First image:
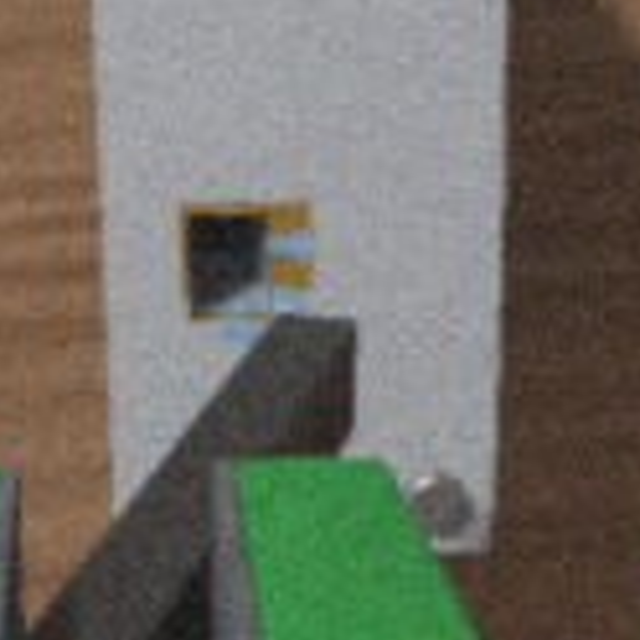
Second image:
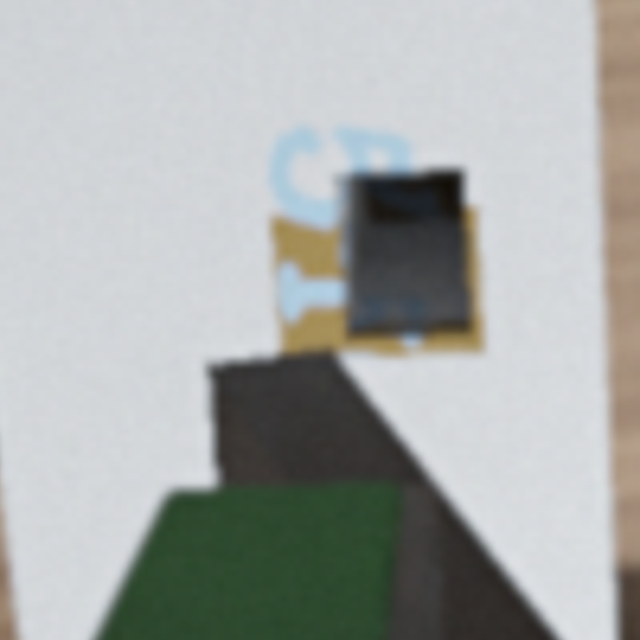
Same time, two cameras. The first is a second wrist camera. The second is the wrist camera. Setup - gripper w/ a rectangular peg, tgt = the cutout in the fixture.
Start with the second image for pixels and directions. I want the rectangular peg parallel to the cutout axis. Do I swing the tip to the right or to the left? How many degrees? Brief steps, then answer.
Tip at [274, 440]
10 mm back along its center line: [324, 513]
If it were straight, that would be at [256, 519]
The difference has a component of 65.9 px to the right
At about 21.73 px/mm, that's 65.9 / 21.73 = 3.0 mm
Its back end leans asin(3.0 / 10) = 17° that way, so its tip points to the left
Final answer: 17° right
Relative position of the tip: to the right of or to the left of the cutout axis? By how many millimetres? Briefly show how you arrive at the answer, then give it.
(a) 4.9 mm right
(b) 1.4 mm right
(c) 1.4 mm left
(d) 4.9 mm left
Tip at [274, 440], cutout at [404, 254]
Gap along the axis ≈ 28.0 mm
Pushed straight in, it lands at [314, 259]
Its miss has a component of 87.5 px to the left
Scale that way ≈ 17.7 px/mm
Offset = 87.5 / 17.7 = 4.9 mm
Final answer: d
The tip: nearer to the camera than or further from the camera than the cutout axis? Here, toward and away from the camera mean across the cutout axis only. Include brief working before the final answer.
The second image: tip at [274, 440], cutout at [404, 254]
The first image: tip at [316, 370], cutout at [228, 267]
Let g be the gap along the axis, d the offset away from the second image's camera, and s the offset to the right in the second image
s ≈ -4.9 mm
In the second image it looks 9.8 mm out along the axis: 0.31 g + 0.95 d + 0.04 s = 9.8
In the first image it looks 9.0 mm out along the axis: 0.29 g - 0.87 d - 0.39 s = 9.0
Solving: g = 28.3 mm, d = 1.3 mm
Final answer: further
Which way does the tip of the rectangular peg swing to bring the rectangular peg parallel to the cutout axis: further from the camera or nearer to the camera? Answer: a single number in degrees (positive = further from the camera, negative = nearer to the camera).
-4
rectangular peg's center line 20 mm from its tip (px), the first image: [252, 467]
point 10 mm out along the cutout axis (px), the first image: [235, 301]
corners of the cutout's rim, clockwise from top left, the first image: [185, 214], [269, 212], [270, 319], [188, 322]
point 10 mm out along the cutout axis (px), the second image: [396, 313]
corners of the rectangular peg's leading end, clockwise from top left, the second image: [205, 362], [331, 346], [340, 515], [217, 532]
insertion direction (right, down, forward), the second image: [0.03, -0.46, 0.89]
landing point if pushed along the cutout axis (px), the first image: [285, 265]
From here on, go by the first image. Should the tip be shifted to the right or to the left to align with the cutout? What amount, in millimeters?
5.0 mm left
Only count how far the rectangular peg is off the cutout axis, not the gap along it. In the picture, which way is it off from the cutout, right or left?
right
